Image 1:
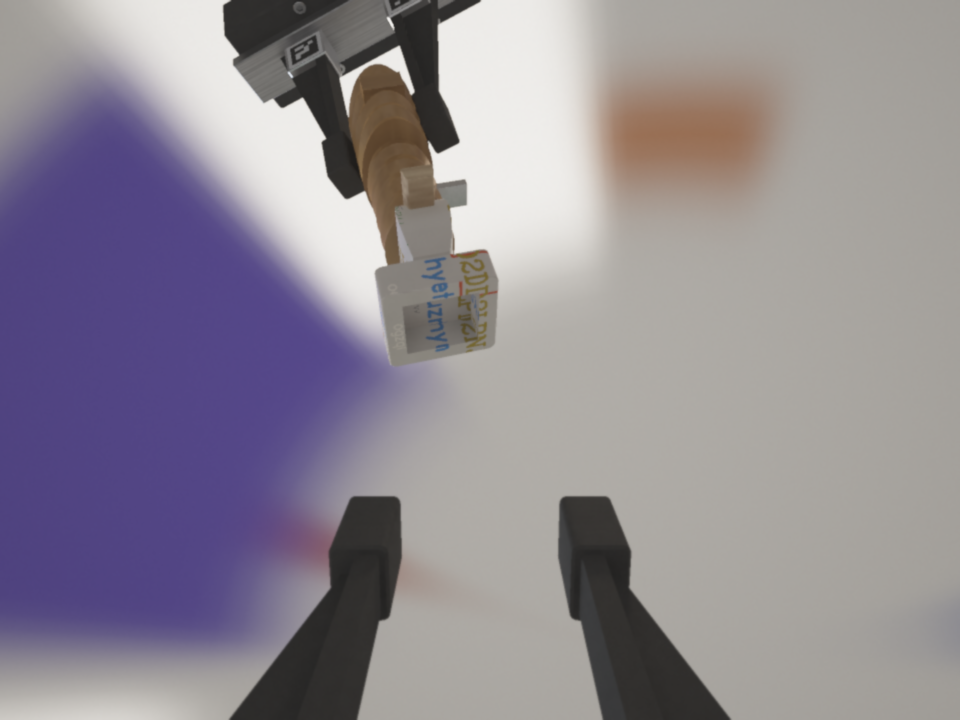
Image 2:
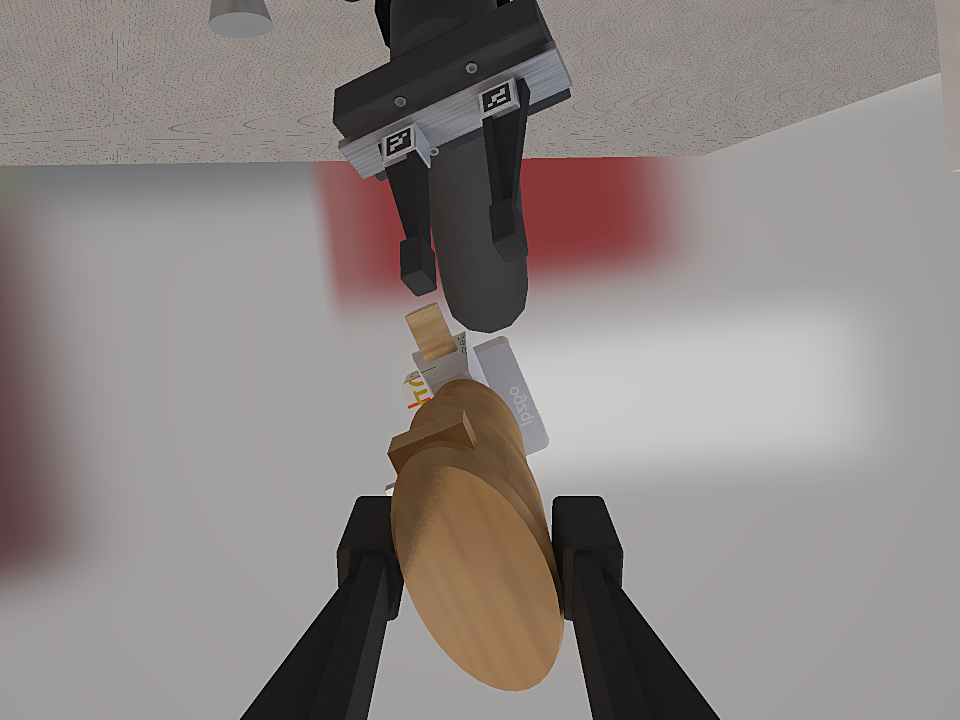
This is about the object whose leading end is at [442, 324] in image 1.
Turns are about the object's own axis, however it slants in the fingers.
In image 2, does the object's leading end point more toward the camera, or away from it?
Away
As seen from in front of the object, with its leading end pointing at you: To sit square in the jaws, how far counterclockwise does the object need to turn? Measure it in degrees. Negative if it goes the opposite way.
22.9
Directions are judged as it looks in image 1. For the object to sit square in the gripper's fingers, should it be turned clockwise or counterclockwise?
Counterclockwise
